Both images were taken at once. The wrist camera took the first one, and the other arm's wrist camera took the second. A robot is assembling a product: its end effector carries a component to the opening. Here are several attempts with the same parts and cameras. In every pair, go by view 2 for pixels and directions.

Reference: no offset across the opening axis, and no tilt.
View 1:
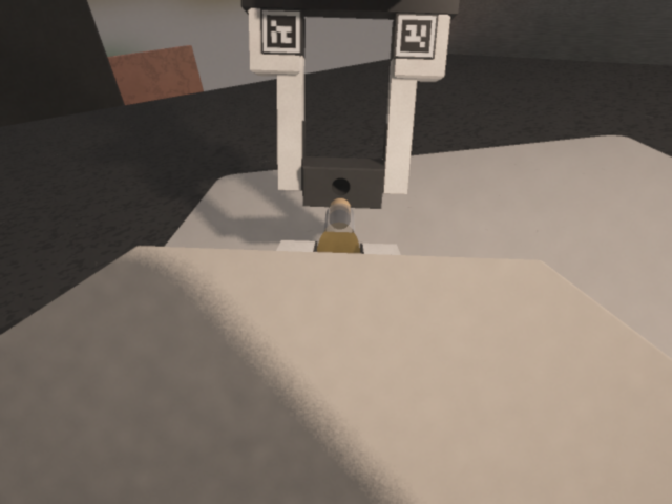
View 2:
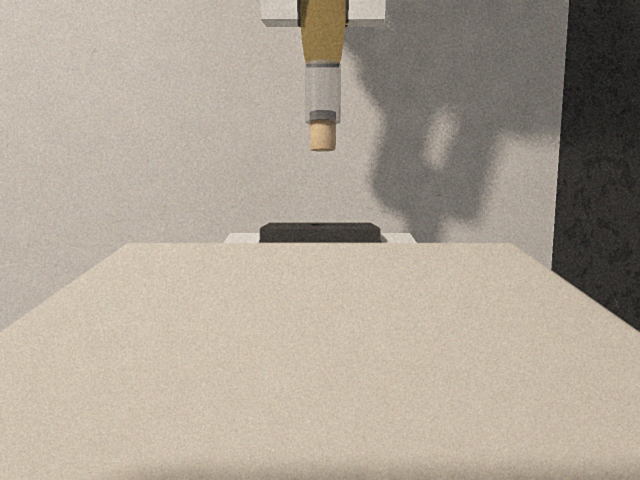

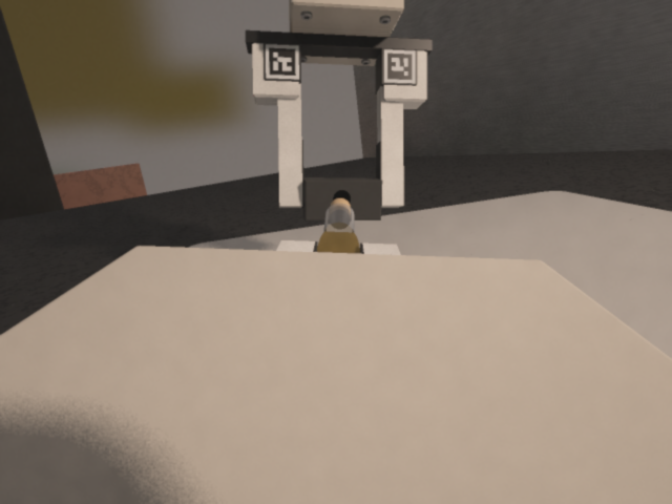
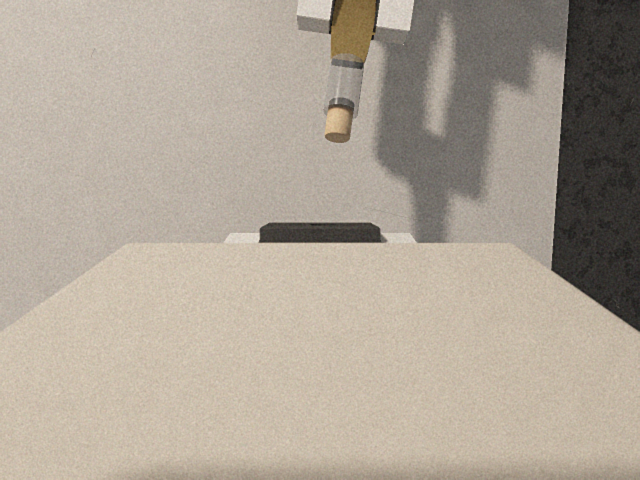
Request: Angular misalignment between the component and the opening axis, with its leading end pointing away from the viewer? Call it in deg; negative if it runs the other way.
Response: -16
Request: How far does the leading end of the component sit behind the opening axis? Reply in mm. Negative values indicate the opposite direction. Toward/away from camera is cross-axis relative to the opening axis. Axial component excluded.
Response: 0.3
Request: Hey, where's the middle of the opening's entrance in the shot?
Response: (322, 224)

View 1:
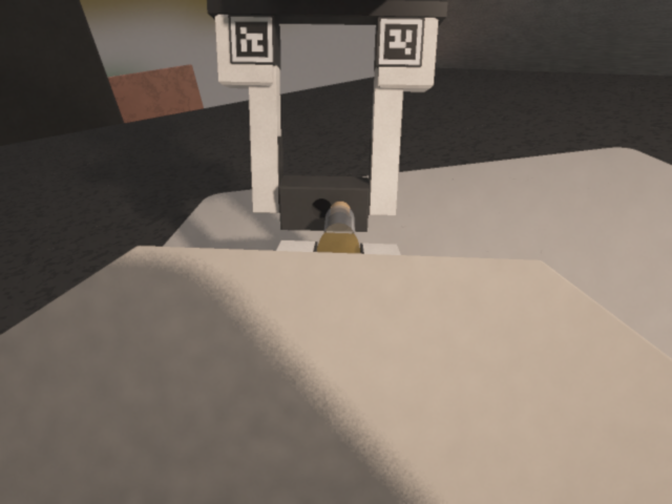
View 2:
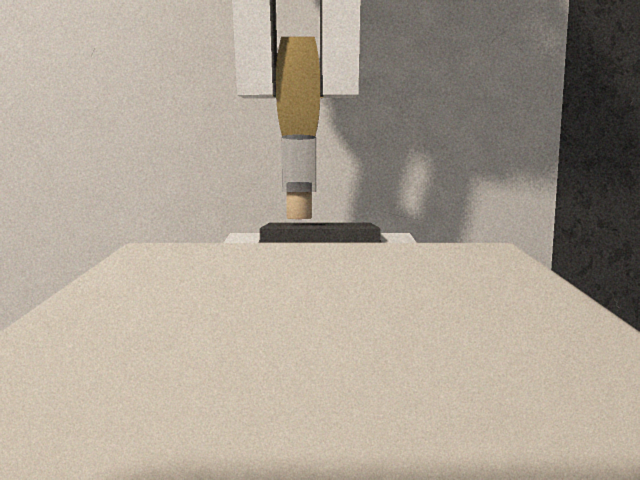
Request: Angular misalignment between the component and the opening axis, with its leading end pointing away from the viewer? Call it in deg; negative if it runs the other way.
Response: 0
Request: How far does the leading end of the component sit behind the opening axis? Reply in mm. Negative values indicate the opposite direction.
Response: 0.2
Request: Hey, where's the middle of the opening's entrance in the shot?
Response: (322, 224)

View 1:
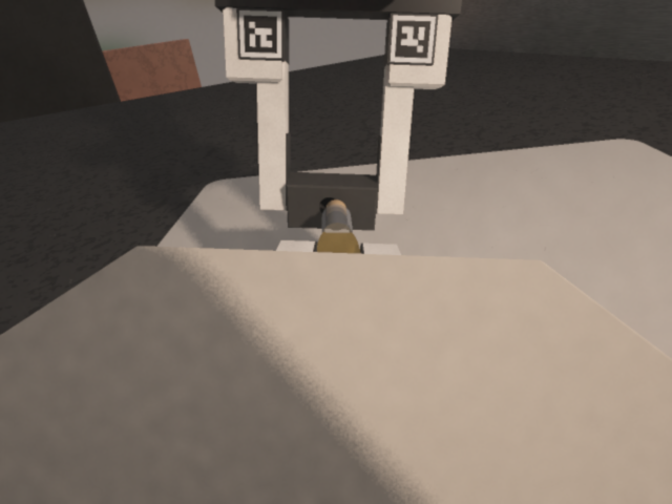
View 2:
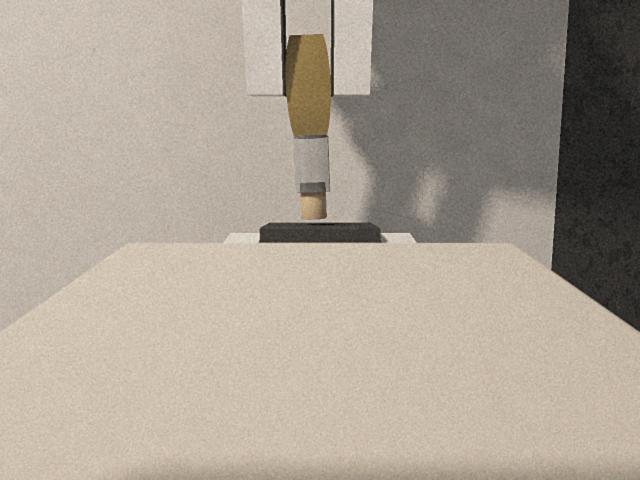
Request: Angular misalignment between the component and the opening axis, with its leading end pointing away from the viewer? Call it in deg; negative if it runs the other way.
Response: 2
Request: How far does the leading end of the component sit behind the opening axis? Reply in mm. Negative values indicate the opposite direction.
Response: 0.0
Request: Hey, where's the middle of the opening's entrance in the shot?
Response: (322, 224)

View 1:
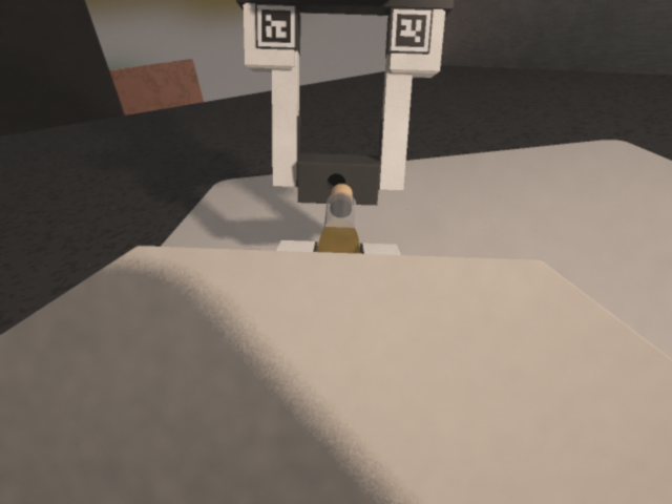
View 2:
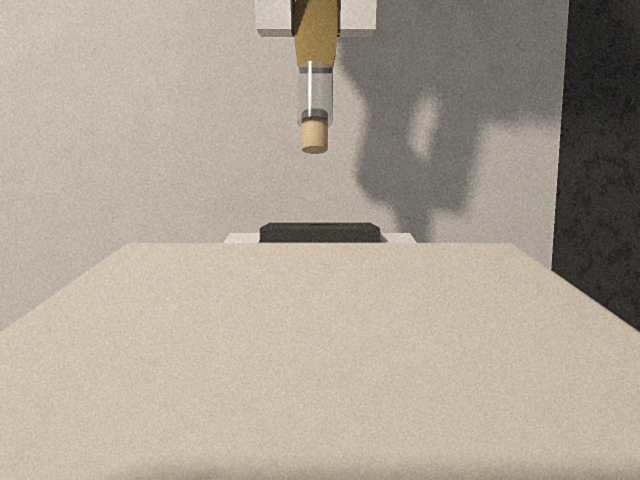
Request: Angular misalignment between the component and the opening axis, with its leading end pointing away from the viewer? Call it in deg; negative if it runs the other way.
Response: -12
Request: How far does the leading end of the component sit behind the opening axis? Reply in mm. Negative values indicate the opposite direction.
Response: -3.5
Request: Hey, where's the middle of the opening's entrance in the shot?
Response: (322, 224)
